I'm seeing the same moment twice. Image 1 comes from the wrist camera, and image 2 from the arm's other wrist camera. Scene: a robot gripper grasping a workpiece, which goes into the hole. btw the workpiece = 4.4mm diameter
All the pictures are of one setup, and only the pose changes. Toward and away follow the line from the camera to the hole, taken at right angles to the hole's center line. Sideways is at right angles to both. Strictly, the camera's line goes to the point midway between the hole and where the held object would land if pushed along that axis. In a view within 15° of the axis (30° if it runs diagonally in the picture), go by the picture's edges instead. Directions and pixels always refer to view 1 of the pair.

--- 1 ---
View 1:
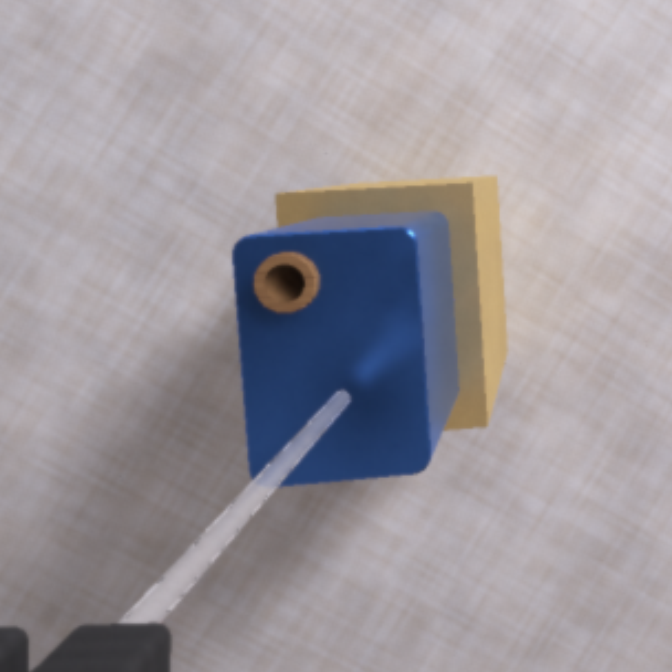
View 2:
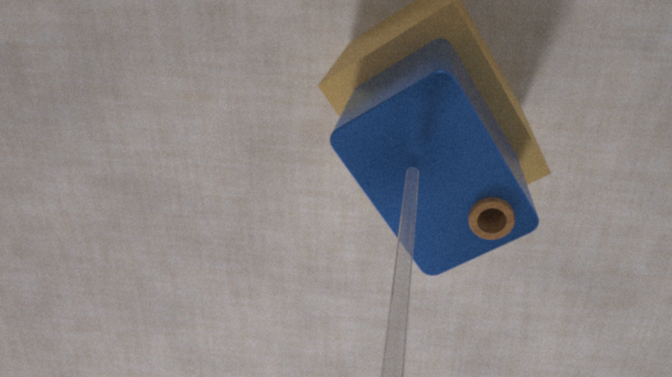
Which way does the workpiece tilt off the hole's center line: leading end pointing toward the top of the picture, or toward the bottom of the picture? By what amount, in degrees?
0 degrees
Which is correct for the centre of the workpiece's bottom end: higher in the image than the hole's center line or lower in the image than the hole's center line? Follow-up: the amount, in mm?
30.7 mm lower
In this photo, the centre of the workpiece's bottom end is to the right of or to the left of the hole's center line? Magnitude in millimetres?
15.3 mm right
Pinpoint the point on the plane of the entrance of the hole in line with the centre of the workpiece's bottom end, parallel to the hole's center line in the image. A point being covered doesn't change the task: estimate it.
[345, 394]

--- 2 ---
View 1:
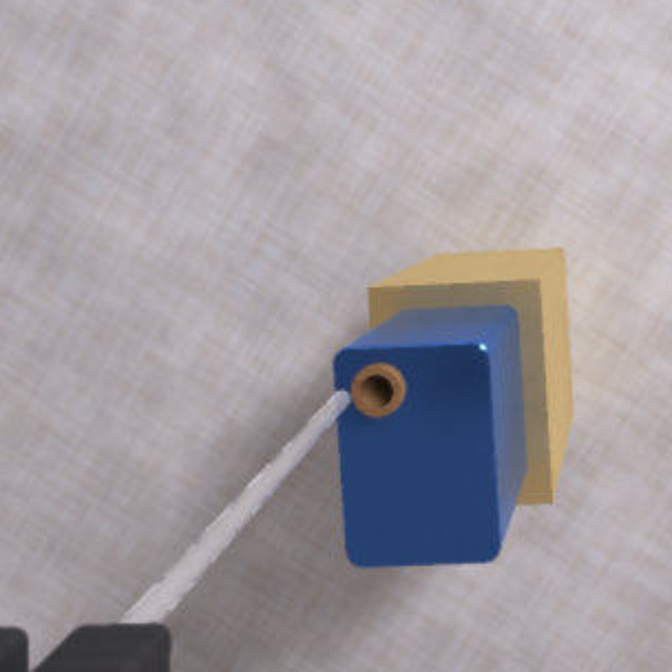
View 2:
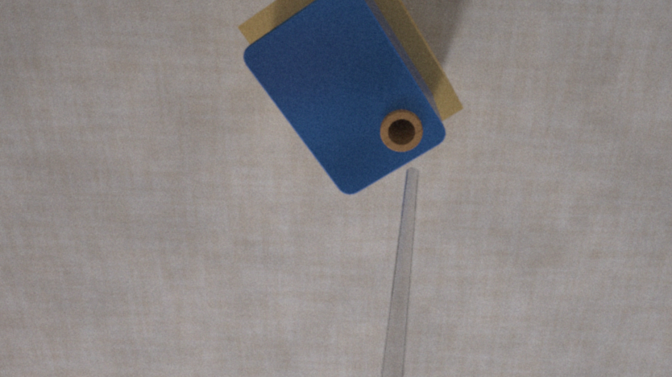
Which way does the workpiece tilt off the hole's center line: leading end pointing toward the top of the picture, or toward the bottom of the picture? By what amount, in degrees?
0 degrees
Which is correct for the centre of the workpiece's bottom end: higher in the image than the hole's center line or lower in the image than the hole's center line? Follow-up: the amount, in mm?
7.0 mm higher
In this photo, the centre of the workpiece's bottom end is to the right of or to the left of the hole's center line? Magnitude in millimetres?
0.6 mm right
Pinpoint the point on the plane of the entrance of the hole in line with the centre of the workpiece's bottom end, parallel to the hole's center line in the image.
[377, 369]

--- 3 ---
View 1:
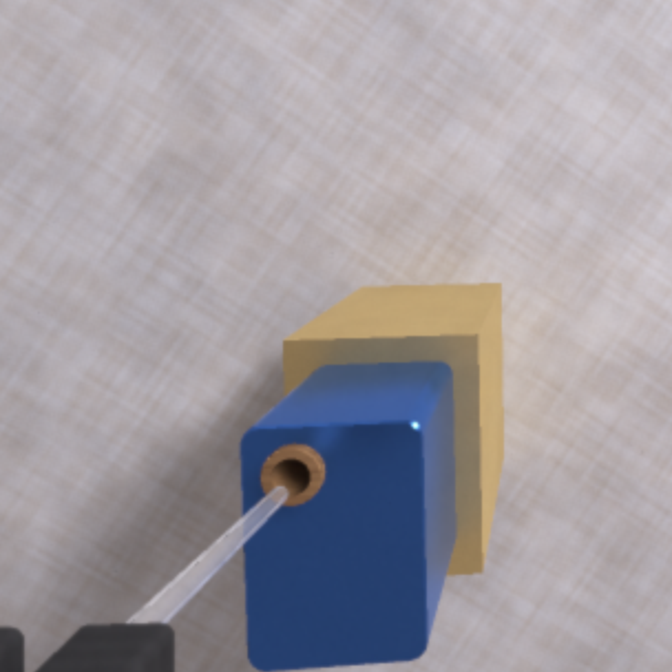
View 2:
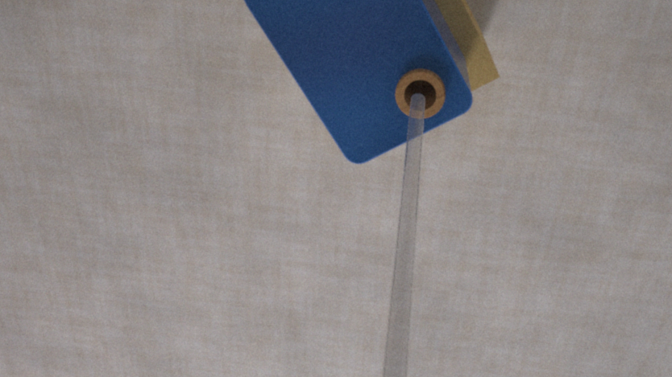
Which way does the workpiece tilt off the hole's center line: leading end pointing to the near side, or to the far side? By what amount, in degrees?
16 degrees to the far side
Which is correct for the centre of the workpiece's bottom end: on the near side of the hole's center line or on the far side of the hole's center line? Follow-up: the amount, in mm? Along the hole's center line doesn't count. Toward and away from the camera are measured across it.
0.8 mm to the far side
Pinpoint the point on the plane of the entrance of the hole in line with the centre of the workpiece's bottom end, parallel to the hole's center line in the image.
[290, 481]
